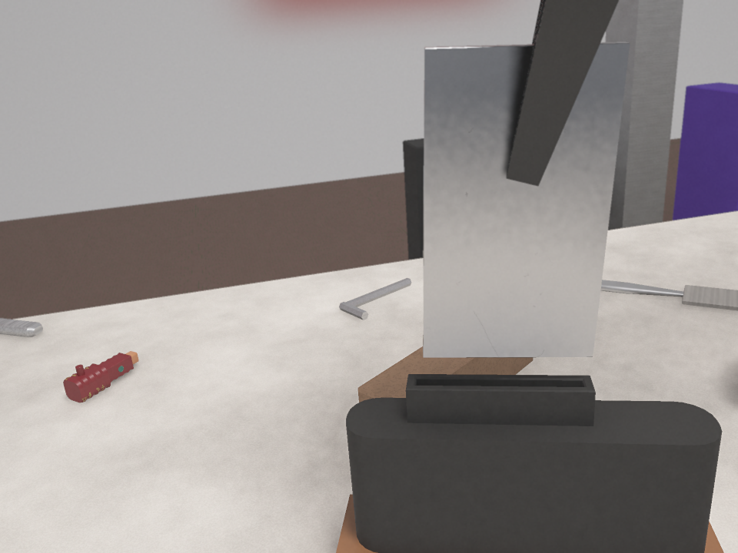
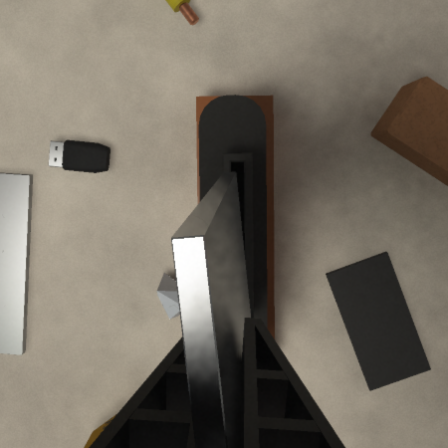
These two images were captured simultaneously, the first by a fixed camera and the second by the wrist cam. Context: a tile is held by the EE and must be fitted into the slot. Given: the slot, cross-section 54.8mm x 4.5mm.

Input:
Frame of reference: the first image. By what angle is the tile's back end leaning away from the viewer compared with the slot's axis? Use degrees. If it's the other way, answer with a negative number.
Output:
-1
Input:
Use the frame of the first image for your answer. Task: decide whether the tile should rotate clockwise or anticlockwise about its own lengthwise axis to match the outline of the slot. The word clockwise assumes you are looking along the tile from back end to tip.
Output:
clockwise
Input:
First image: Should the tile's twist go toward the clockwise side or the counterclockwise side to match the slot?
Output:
clockwise
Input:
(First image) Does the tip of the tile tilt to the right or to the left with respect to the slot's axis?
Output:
left
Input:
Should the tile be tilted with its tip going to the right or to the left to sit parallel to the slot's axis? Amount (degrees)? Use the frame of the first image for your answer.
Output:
3° right
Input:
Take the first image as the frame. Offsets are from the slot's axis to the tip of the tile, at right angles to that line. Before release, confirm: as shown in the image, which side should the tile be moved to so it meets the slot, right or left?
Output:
Left
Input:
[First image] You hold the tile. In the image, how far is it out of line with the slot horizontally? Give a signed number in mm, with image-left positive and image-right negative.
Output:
-2.7 mm
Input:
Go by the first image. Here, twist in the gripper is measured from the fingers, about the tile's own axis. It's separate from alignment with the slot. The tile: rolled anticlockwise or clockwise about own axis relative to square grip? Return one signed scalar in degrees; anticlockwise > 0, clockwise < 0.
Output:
9
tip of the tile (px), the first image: [506, 354]
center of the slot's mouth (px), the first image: [498, 381]
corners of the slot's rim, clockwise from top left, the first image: [416, 377], [582, 379], [584, 386], [415, 384]
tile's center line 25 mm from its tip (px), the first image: [510, 284]
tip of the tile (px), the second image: [238, 255]
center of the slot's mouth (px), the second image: [238, 241]
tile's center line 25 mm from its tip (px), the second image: [235, 278]
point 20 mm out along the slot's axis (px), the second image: [237, 252]
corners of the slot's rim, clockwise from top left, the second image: [230, 161], [244, 161], [245, 319], [232, 319]
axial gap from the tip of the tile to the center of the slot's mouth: 10.1 mm
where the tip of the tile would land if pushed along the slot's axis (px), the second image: [238, 248]
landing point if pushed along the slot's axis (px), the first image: [506, 381]
